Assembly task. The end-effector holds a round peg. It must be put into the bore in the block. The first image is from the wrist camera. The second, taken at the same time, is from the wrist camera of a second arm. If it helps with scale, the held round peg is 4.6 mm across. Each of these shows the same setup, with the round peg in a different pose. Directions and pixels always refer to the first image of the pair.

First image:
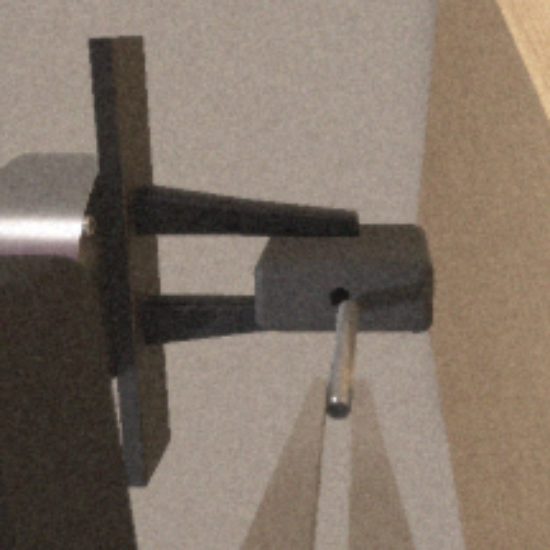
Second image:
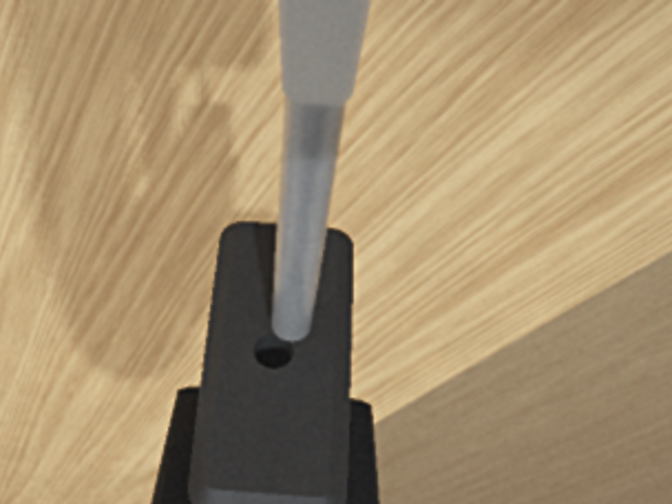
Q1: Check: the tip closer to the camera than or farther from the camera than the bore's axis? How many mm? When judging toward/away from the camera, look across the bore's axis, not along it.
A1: Farther, 1.6 mm
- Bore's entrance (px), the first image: (339, 297)
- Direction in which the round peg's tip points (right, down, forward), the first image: [0.02, -0.24, 0.97]
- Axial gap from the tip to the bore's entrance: 2.3 mm

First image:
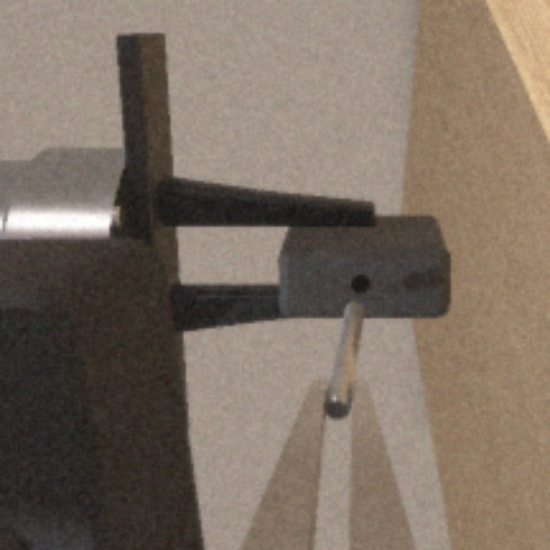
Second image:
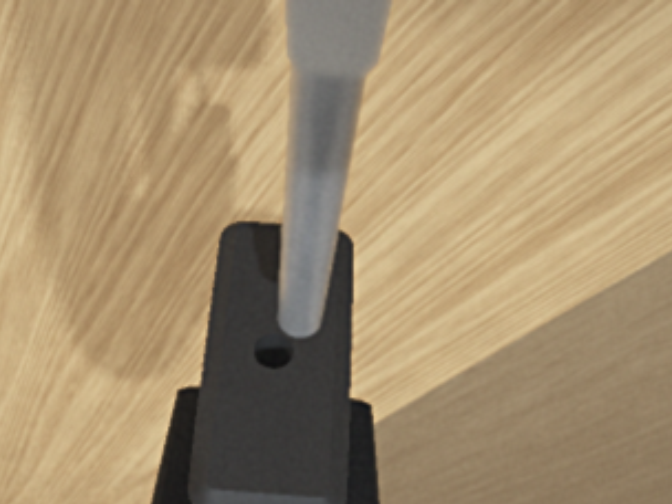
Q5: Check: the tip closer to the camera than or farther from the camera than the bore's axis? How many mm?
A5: Farther, 2.6 mm
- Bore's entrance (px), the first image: (361, 284)
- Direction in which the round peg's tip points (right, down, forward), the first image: [0.06, -0.23, 0.97]
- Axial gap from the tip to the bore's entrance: 9.8 mm

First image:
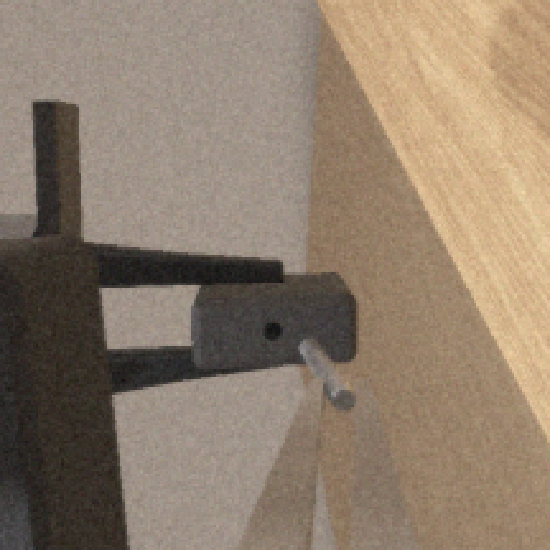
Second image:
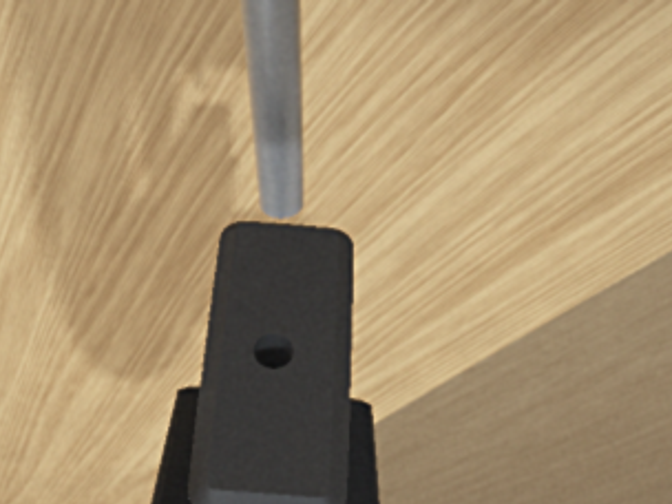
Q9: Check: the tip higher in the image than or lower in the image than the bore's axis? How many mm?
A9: Higher, 0.3 mm
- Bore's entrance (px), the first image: (272, 331)
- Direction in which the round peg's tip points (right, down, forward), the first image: [-0.20, 0.00, 0.98]
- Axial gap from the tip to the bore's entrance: 17.3 mm
